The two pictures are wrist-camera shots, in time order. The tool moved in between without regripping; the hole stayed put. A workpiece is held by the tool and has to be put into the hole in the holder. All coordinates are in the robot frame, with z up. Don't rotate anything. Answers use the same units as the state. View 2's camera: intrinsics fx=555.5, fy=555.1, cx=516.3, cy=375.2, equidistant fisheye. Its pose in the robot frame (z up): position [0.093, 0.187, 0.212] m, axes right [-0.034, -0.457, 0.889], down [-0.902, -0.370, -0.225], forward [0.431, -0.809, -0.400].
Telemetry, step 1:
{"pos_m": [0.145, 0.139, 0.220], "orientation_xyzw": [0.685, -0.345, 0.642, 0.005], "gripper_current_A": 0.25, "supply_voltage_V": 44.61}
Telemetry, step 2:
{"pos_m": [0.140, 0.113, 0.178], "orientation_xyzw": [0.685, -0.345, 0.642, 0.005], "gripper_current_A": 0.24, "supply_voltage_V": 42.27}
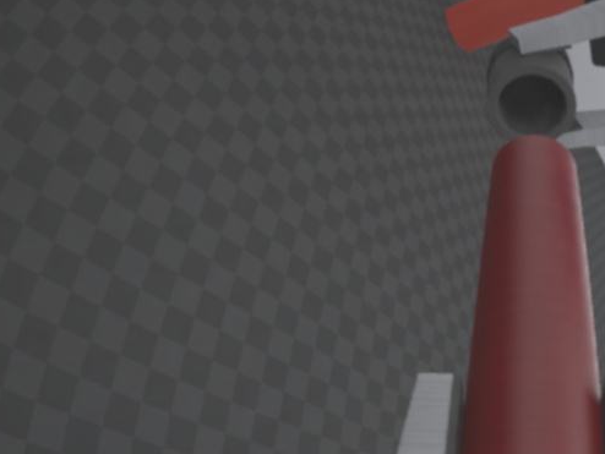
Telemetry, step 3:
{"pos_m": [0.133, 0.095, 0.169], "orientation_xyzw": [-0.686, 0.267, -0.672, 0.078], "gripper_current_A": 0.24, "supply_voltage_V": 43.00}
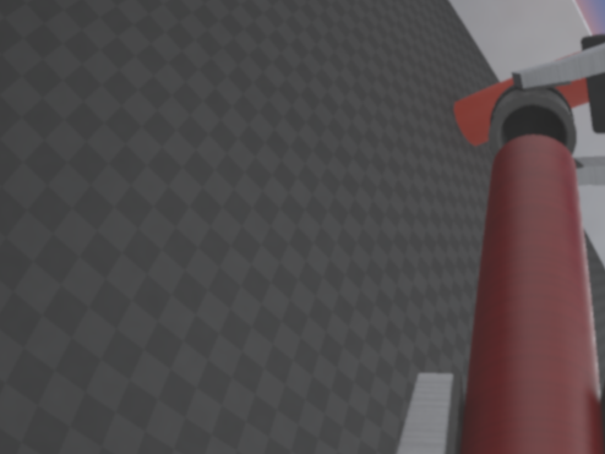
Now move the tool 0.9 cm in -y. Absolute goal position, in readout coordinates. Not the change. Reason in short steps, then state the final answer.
Now at [0.133, 0.095, 0.169]
Move by [0.000, -0.009, 0.000]
x: 0.133 + 0.000 = 0.133
y: 0.095 - 0.009 = 0.086
z: 0.169 + 0.000 = 0.169
Answer: [0.133, 0.086, 0.169]
